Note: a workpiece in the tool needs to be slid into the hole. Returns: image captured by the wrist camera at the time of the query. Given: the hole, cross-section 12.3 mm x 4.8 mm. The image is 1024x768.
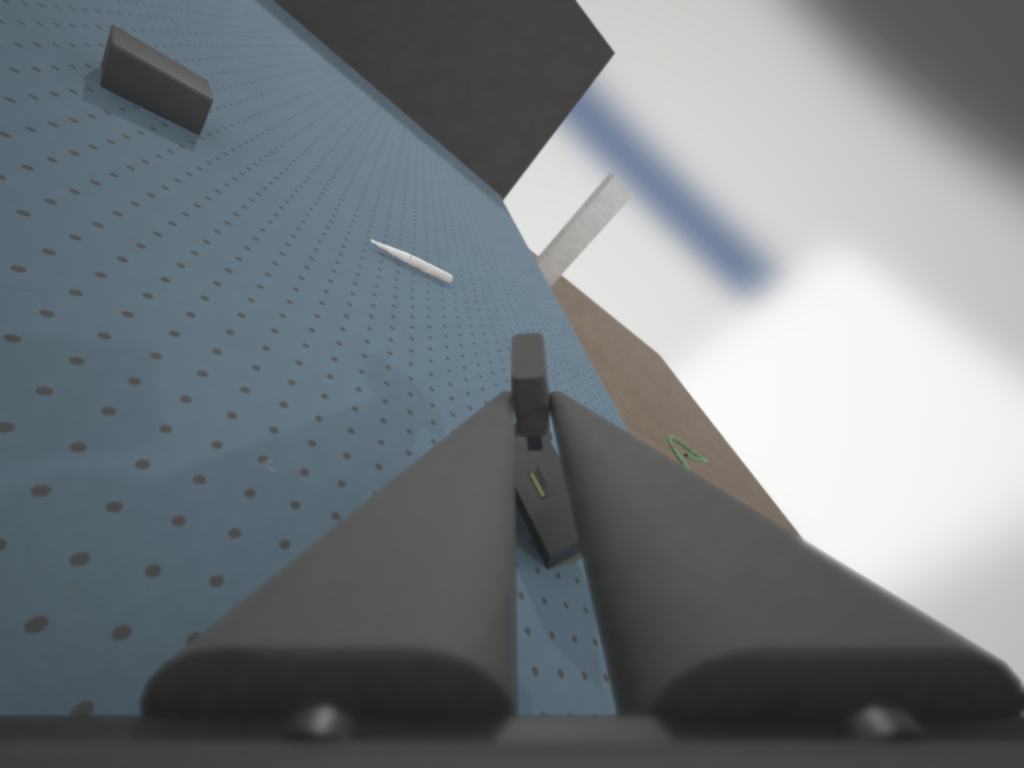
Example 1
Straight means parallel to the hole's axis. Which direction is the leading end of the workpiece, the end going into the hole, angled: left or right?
right
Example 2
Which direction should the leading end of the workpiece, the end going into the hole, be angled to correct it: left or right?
left
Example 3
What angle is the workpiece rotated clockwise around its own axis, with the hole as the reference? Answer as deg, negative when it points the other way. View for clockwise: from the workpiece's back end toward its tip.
+25
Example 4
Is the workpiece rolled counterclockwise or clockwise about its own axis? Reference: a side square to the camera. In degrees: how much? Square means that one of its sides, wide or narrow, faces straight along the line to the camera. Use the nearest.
3 degrees clockwise
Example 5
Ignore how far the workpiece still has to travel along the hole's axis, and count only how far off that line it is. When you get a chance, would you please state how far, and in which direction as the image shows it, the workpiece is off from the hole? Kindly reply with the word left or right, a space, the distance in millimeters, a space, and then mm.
left 2.5 mm
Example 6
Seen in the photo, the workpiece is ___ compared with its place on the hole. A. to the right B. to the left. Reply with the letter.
B
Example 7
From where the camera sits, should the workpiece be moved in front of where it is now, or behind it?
in front
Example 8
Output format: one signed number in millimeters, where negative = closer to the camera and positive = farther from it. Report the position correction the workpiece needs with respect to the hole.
-3.0
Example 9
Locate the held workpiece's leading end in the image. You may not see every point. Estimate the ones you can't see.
[534, 433]
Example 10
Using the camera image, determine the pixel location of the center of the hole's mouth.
[539, 482]
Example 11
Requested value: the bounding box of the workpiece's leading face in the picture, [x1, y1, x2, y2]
[527, 417, 543, 451]
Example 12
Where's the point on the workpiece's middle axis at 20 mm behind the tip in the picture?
[531, 397]
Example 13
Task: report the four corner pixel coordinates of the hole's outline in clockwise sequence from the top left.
[526, 471], [537, 466], [553, 494], [541, 500]
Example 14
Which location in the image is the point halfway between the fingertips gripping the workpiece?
[531, 399]
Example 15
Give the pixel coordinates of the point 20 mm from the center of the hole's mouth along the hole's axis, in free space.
[541, 459]
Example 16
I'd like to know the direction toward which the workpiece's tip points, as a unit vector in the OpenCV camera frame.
[0.09, 0.59, 0.80]
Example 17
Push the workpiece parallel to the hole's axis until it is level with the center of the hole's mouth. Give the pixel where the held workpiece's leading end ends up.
[533, 474]
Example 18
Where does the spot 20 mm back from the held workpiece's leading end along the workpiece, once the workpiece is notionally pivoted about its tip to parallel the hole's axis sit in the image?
[536, 398]
